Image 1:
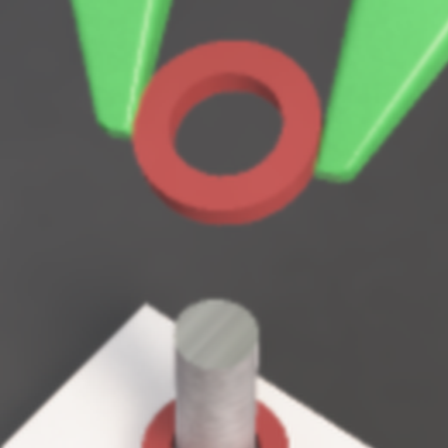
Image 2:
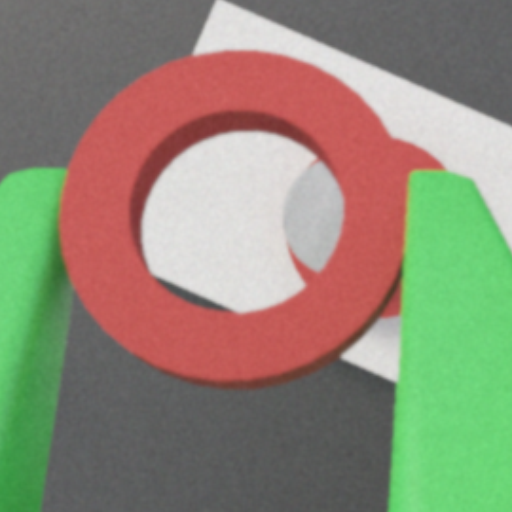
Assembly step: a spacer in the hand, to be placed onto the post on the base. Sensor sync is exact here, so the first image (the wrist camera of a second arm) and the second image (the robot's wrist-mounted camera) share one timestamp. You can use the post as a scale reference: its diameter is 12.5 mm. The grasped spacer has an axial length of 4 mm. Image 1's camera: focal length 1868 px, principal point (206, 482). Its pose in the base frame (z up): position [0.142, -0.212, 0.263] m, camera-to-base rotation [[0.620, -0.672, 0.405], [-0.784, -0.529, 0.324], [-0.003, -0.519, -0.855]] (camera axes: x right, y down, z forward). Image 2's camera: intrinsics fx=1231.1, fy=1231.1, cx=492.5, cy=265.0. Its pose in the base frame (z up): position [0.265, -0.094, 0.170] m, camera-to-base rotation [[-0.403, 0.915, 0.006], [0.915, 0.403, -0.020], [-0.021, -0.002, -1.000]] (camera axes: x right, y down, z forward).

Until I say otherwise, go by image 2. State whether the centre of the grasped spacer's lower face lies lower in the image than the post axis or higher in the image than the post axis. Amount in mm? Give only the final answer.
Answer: lower, 2 mm

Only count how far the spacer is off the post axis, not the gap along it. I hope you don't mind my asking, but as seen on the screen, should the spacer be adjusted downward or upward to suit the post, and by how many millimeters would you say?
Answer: Upward, 2 mm

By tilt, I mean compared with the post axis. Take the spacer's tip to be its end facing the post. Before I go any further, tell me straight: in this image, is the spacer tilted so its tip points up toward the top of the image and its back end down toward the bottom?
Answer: No
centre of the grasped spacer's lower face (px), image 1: (230, 141)
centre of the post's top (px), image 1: (215, 334)
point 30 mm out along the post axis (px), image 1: (216, 200)
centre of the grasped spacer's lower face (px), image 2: (245, 226)
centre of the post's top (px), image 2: (341, 217)
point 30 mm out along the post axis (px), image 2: (287, 201)
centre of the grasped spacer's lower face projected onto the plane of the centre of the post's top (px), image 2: (329, 239)
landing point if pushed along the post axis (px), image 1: (228, 323)

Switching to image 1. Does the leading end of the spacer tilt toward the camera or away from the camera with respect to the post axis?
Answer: away
